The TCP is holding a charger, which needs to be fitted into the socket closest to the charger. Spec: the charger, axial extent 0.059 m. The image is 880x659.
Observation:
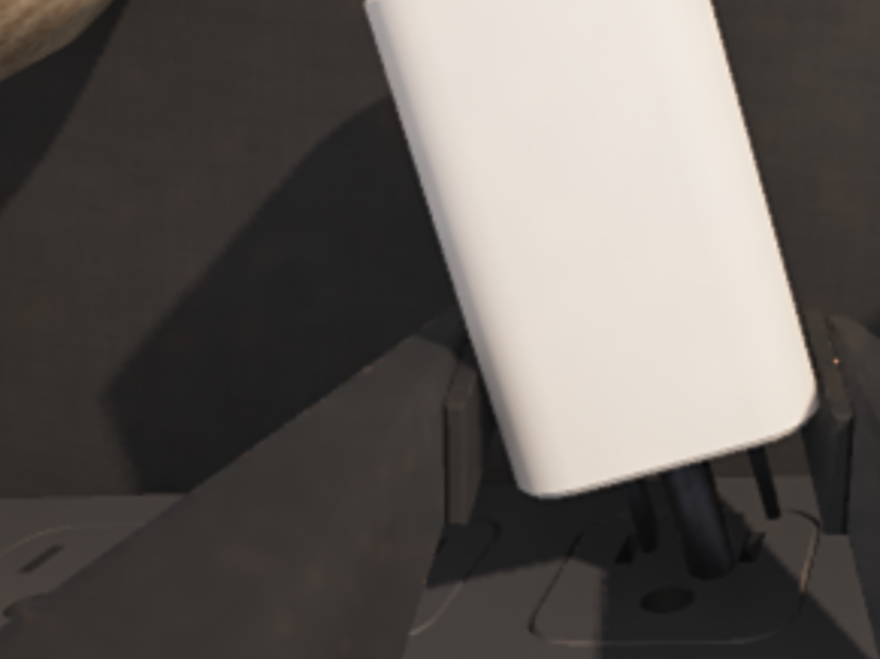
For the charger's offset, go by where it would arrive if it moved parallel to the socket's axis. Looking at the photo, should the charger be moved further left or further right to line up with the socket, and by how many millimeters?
Further left, 3.5 mm

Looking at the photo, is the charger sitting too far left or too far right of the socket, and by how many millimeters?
Too far right, 3.5 mm

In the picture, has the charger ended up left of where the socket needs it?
No

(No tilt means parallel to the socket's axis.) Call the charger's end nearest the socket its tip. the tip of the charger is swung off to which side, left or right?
right

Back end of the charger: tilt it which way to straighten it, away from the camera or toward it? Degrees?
Toward the camera, 3°

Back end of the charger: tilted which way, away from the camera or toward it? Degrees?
Away from the camera, 3°

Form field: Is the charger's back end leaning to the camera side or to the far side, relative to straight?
The back end leans 3° to the far side.

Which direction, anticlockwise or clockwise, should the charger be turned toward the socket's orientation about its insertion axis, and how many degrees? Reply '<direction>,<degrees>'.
clockwise,12

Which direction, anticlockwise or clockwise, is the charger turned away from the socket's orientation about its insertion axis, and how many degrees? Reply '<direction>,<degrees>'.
anticlockwise,12
